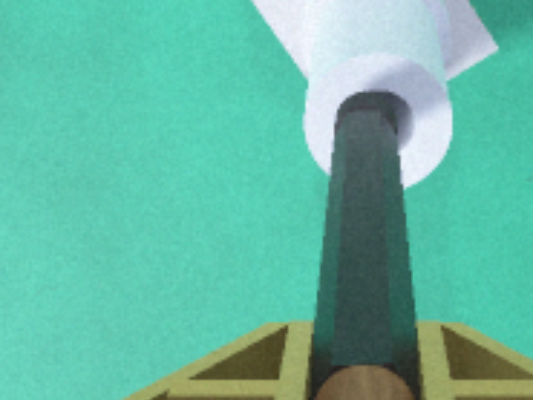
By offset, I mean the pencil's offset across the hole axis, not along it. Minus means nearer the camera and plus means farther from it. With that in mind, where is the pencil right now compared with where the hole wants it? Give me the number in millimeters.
-1.9 mm
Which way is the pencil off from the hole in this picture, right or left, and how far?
Left, 1.6 mm
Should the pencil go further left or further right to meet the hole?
right
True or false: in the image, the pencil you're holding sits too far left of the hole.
True
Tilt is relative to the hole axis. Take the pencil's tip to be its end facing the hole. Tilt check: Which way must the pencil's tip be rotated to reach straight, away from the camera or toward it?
The tip must be rotated 9° toward the camera.
